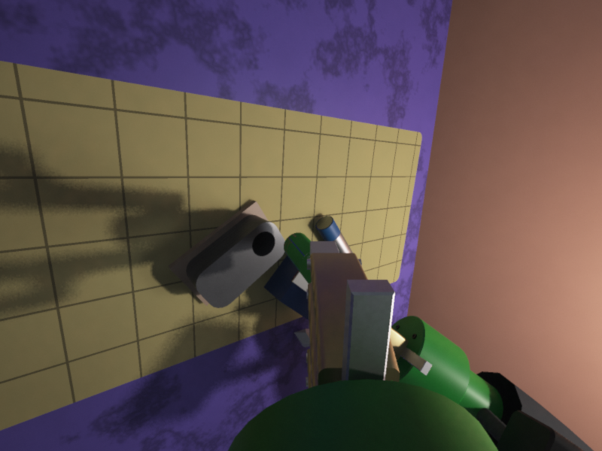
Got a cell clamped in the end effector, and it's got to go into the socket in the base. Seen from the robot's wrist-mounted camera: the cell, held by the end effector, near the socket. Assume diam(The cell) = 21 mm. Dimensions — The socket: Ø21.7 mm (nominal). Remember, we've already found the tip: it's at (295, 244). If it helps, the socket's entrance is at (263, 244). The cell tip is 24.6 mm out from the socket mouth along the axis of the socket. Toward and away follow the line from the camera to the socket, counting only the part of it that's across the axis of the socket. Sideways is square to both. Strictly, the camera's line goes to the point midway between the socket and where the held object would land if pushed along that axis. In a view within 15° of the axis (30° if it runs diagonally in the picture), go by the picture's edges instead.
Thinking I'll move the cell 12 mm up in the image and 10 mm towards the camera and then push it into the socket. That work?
Not yet. That move goes the wrong way. Tilt the cell's rear end 13 deg up in the image and 6 deg away from the camera, pivoting on its tip. Move the cell 12 mm down in the image and 10 mm towards the camera. Then guide it straight in.
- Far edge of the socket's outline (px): (273, 248)
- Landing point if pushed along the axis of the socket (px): (279, 235)
